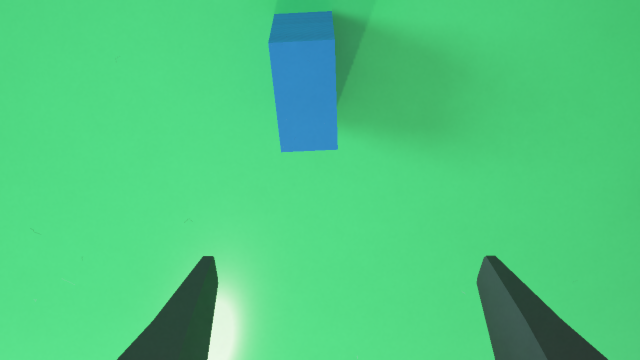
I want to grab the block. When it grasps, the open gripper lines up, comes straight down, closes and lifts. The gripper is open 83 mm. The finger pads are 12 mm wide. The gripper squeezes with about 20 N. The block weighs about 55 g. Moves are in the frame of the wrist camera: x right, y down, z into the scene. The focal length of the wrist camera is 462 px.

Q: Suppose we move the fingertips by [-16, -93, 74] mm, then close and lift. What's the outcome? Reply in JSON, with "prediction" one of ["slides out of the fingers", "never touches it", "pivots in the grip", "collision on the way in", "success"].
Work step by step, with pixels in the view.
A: Open fingertips: [216, 42] and [391, 43]
Their height above the table: 16 mm
Way in: clear.
The fingers overlap it by 23 mm from their tips.
Width at the pads: 29 mm
Once gripped, the pads press on it head-on.
Weight: about 55 g
Center of mass: [306, 82], 19 mm horizontally from the middle of where it's gripped
The pads can hold that.
Answer: {"prediction": "success"}
